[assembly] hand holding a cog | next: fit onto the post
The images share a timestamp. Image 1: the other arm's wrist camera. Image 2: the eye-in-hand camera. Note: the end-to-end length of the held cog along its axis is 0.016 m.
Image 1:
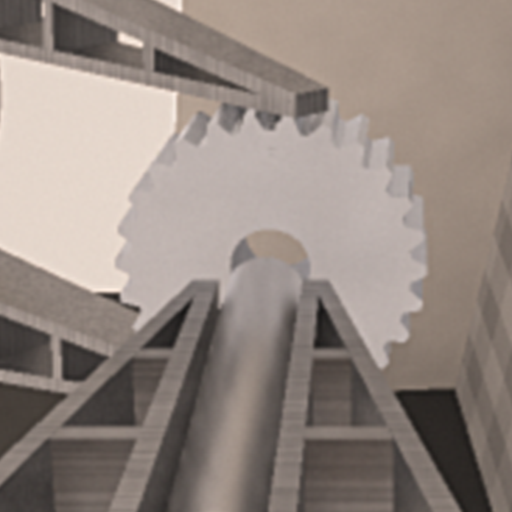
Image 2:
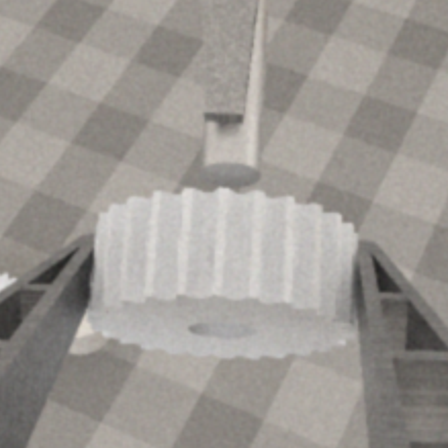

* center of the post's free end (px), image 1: (265, 294)
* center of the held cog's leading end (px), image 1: (270, 267)
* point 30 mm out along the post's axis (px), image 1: (278, 223)
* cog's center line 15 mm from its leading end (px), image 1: (281, 232)
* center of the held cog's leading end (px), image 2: (228, 234)
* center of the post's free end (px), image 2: (230, 175)
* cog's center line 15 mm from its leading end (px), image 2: (222, 324)
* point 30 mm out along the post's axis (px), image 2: (220, 349)
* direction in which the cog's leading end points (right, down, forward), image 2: [0.03, -0.93, 0.36]
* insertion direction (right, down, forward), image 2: [0.03, -0.91, 0.40]
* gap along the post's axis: 10.8 mm
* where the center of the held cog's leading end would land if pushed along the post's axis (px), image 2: (231, 175)
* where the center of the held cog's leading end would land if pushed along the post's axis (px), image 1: (265, 295)
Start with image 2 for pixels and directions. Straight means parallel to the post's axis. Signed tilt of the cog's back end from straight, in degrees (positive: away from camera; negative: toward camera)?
+3°
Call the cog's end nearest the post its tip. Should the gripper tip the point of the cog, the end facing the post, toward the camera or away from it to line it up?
Away from it
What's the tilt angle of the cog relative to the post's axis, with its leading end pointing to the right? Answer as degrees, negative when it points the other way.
0
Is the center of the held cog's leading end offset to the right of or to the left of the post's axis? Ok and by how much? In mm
right, 0.1 mm
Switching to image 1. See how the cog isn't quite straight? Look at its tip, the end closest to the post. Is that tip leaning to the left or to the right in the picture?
Left
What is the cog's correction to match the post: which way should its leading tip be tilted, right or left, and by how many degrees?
Right, 2 degrees
